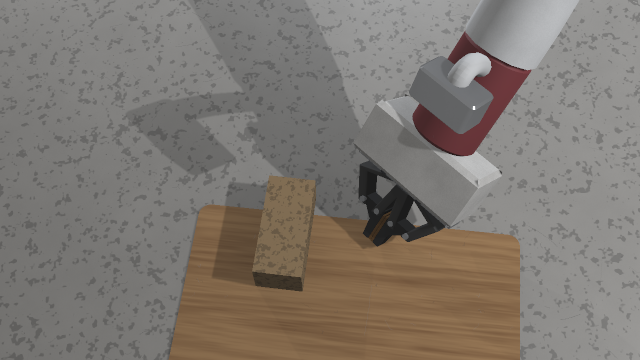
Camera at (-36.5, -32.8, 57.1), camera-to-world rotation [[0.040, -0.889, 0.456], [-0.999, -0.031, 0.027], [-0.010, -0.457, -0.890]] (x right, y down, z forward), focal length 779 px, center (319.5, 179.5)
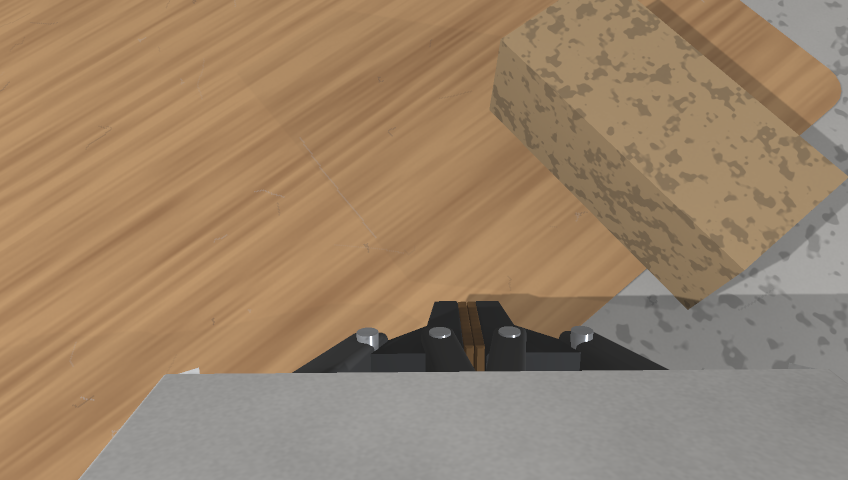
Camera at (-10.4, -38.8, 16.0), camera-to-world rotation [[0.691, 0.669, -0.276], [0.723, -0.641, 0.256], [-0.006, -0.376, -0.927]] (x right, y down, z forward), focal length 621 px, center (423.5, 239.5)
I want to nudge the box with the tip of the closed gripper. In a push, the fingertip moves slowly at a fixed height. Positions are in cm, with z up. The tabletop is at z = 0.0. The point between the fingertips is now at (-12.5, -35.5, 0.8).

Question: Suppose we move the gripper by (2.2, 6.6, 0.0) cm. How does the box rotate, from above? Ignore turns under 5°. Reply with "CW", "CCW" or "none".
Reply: CCW

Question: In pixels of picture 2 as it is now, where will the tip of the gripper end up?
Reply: (699, 217)

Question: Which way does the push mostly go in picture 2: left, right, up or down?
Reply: right

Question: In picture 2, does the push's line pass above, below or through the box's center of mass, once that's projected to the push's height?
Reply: Below it
